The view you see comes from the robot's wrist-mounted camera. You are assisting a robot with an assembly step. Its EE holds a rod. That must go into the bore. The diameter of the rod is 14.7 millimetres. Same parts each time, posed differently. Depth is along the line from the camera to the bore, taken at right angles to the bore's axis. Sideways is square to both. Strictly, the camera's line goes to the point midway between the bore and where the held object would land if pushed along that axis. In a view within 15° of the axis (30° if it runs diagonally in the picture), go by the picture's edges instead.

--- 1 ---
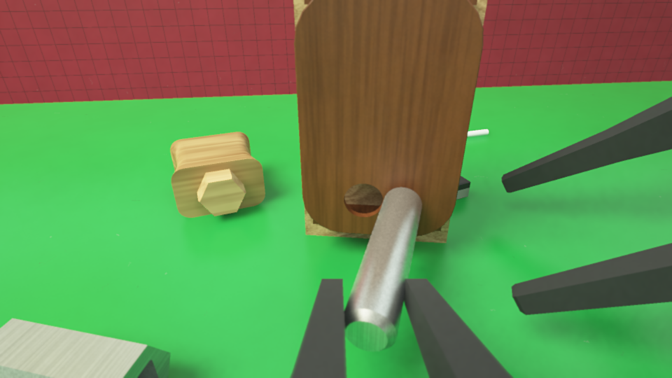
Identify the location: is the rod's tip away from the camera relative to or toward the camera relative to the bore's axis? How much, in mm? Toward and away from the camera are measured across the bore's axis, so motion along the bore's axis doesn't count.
Toward, 0.4 mm
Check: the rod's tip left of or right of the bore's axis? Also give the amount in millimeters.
Right, 15.7 mm
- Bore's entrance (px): (363, 200)

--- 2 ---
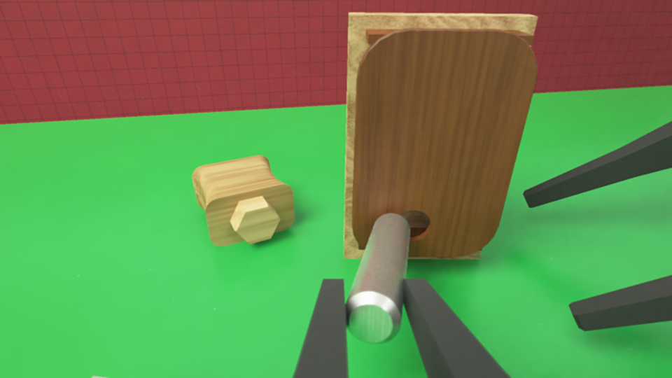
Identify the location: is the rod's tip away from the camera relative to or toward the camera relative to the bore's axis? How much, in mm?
Toward, 2.9 mm
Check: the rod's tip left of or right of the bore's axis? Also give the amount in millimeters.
Left, 8.1 mm
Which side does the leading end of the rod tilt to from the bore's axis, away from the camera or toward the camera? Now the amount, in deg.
Away, 17 deg
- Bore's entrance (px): (412, 226)

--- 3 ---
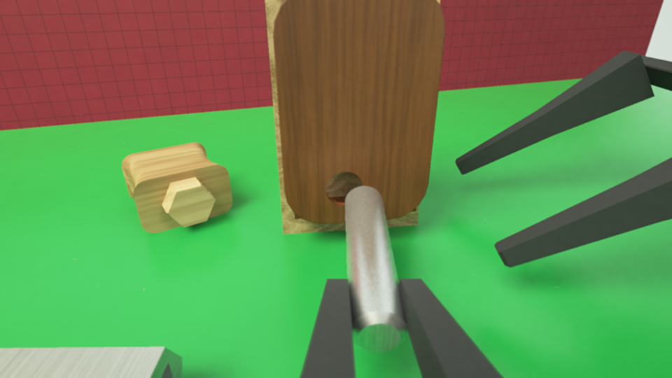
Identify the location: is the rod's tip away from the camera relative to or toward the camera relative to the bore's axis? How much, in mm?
Away, 2.6 mm
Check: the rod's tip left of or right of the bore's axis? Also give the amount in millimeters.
Right, 5.8 mm
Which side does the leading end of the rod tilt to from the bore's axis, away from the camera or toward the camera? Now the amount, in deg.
Toward, 1 deg
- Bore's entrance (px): (344, 189)

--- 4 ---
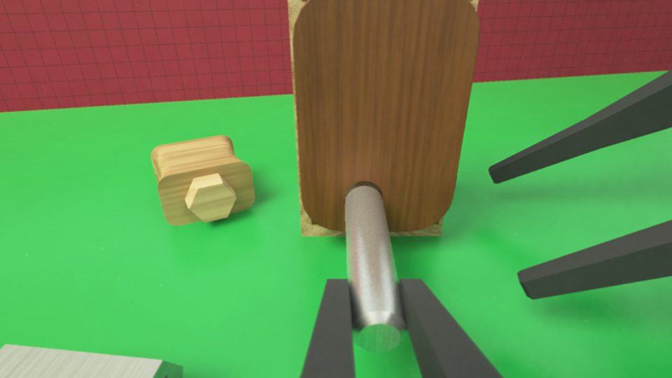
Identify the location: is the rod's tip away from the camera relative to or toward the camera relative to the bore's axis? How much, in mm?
0.0 mm
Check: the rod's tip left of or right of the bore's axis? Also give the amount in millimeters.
0.0 mm
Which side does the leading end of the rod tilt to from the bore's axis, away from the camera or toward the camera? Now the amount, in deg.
0 deg
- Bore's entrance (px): (363, 198)

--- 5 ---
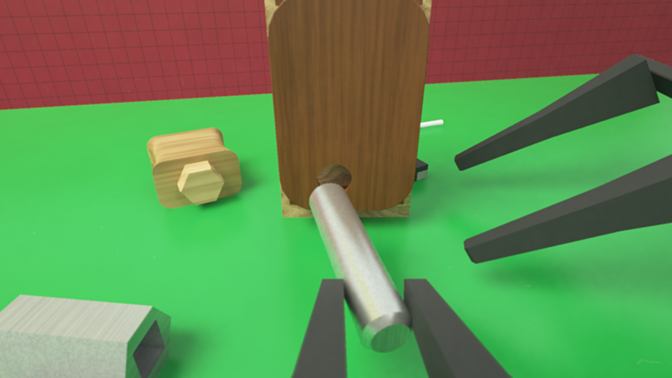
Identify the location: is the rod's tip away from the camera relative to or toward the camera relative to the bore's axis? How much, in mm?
Toward, 4.9 mm
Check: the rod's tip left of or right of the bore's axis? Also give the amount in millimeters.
Left, 3.1 mm
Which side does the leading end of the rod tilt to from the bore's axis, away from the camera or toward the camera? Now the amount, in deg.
Toward, 3 deg
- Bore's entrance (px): (334, 180)

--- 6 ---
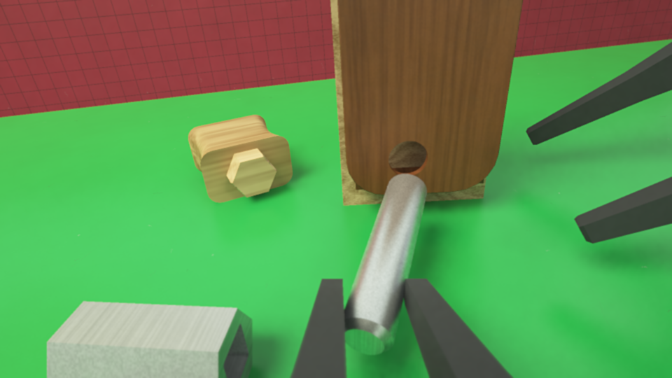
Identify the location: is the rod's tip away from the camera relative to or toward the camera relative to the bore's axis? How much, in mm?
Away, 4.9 mm
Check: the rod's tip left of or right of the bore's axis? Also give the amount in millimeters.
Left, 3.5 mm
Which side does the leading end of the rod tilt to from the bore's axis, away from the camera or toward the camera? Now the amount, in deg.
Toward, 2 deg
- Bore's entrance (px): (408, 159)

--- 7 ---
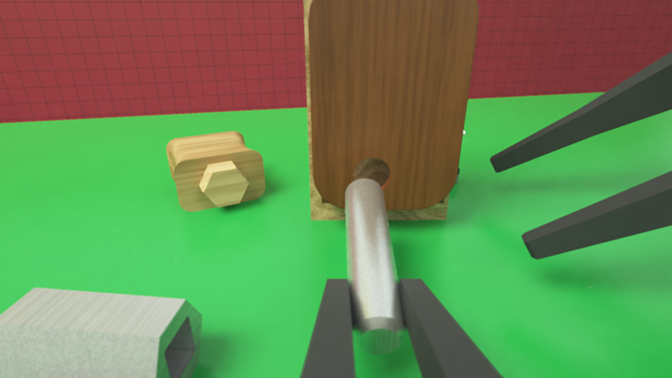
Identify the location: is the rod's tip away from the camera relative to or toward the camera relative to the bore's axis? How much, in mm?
Away, 0.8 mm
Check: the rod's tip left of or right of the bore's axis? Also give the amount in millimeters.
Left, 4.4 mm
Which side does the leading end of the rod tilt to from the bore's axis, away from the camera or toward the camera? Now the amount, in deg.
Toward, 9 deg
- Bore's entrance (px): (371, 175)

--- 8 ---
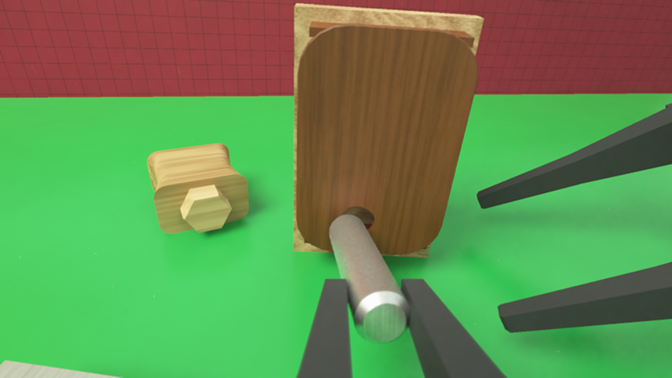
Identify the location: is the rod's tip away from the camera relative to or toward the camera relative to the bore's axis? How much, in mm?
Away, 1.5 mm
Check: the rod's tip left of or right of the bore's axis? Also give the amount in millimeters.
Left, 4.0 mm
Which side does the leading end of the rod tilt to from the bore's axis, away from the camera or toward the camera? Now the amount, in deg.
Away, 17 deg
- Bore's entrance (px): (356, 222)
